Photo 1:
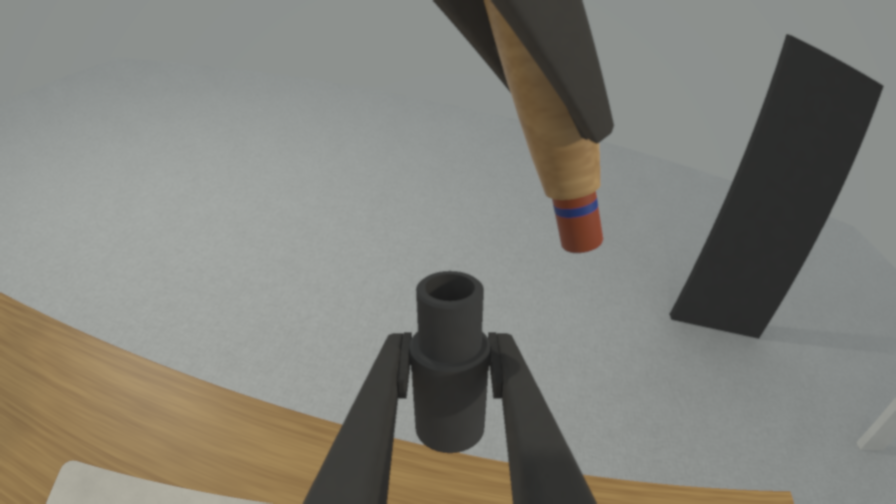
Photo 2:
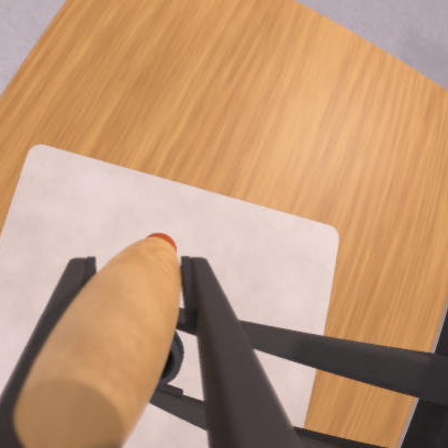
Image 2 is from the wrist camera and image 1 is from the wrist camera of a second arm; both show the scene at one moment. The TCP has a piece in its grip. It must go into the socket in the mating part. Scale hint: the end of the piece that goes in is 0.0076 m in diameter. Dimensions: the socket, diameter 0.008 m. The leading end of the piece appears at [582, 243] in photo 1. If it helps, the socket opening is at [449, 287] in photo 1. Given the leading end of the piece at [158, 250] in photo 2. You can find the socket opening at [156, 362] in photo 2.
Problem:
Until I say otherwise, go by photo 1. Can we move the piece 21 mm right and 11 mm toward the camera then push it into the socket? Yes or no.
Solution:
No. That move goes the wrong way. Tilt the piece's tail end 16° right, pivoting on its tip. Move the piece 21 mm left and 11 mm toward the camera. Then push it straight in.
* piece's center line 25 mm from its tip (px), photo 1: [554, 102]
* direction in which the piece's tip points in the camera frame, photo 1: [0.27, 0.87, 0.42]
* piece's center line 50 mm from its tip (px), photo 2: [114, 338]
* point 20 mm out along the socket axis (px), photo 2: [160, 382]
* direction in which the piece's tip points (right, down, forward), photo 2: [0.16, -0.07, 0.99]
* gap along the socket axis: 4 mm
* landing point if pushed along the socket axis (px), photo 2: [158, 250]
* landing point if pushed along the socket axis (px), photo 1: [579, 262]
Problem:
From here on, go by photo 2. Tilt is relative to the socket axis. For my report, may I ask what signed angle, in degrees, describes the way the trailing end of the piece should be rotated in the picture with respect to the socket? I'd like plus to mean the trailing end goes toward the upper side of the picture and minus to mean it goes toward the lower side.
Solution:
+13°
